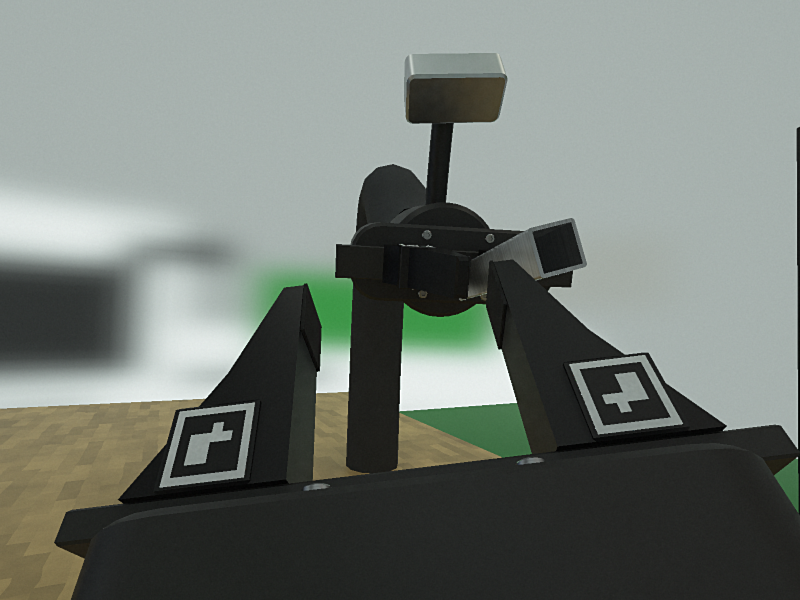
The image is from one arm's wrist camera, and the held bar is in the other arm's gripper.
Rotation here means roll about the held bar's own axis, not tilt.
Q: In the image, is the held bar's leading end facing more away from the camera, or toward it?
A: Toward
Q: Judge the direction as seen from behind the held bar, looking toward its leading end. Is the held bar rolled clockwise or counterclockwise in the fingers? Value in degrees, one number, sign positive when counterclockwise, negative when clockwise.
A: -17
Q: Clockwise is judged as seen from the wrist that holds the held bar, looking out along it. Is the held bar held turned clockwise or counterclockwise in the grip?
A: Clockwise
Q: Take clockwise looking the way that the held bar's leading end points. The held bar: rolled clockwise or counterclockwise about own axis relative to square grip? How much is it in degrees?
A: Clockwise, 17°
